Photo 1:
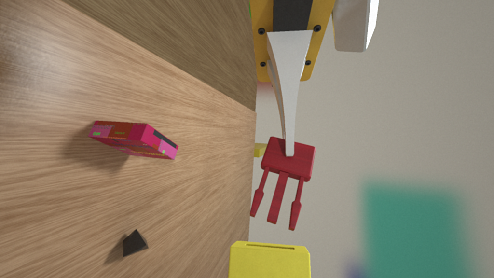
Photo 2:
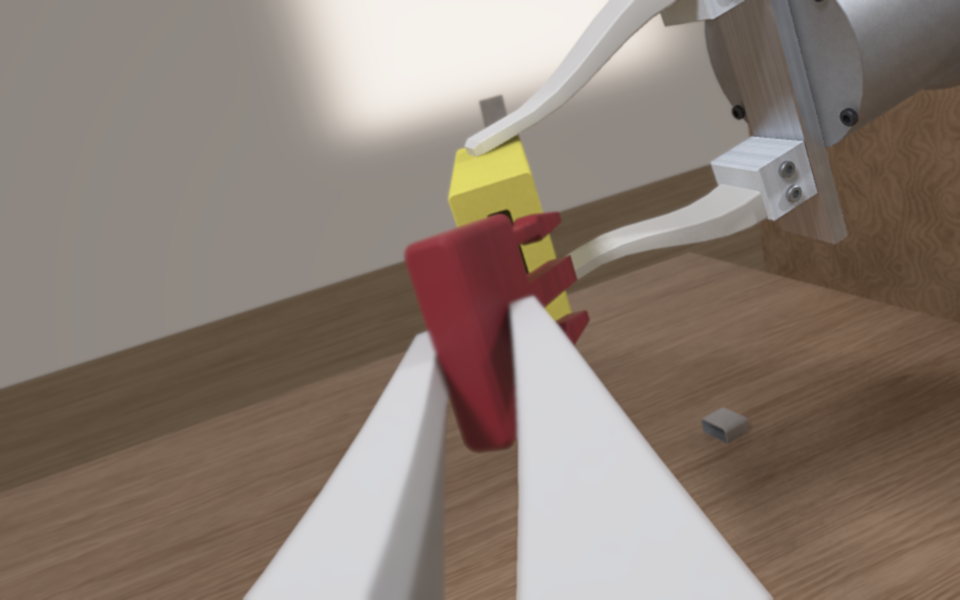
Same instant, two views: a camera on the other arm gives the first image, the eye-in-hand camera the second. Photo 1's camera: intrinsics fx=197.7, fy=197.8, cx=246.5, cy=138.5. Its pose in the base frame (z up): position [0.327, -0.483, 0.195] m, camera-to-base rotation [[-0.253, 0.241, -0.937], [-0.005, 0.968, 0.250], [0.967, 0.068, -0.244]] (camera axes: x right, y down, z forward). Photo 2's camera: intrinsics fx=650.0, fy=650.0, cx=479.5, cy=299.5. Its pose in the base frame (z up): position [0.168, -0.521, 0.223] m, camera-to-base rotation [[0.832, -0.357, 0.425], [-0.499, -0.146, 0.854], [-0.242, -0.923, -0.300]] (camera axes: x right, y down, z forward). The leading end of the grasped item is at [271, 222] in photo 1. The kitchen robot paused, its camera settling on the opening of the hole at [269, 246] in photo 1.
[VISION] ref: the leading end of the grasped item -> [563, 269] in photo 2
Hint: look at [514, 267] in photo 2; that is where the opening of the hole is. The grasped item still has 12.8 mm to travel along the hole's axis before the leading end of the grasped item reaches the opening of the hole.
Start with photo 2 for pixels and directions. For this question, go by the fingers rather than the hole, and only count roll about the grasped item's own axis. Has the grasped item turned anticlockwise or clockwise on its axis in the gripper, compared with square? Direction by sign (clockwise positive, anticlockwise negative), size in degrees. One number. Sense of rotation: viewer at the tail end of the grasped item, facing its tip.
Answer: 3
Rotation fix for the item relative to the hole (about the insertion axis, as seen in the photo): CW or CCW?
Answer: CW
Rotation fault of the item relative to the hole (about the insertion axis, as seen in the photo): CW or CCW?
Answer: CCW
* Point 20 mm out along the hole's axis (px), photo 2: [519, 303]
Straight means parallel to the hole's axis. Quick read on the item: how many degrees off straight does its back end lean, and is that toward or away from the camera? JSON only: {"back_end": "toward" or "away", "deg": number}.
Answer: {"back_end": "toward", "deg": 13}
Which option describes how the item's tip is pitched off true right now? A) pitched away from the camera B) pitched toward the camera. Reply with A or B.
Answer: A
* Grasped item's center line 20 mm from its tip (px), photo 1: [280, 186]
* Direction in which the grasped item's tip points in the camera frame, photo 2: [0.39, -0.25, 0.89]
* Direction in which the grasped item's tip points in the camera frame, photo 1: [-0.33, 0.76, -0.55]
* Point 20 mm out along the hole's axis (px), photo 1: [269, 207]
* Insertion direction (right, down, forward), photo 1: [-0.05, 0.95, -0.31]
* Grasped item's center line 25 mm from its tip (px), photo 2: [522, 300]
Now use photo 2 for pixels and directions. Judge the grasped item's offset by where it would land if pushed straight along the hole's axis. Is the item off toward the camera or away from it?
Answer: toward
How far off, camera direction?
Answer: 2 mm too close to the camera.
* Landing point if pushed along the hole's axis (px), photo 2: [556, 248]
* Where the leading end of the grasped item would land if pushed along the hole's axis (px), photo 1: [271, 250]
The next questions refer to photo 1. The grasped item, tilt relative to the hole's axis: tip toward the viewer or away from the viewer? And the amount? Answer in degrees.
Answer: 19° toward
